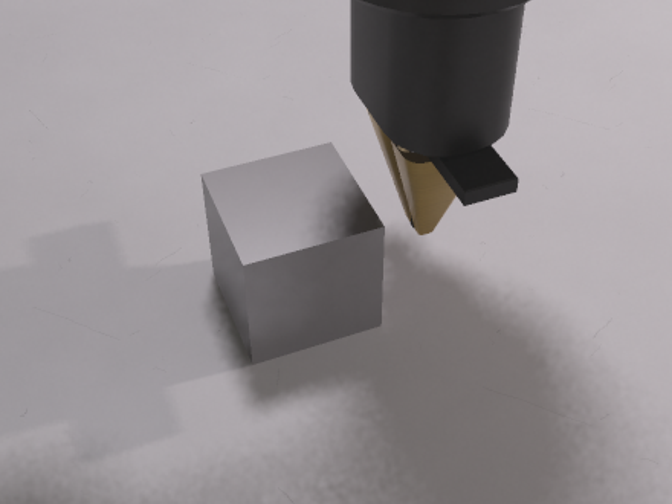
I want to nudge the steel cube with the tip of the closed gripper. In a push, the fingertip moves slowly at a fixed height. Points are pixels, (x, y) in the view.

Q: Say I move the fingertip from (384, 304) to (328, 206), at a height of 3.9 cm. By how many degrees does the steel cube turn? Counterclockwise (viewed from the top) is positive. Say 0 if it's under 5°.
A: 31
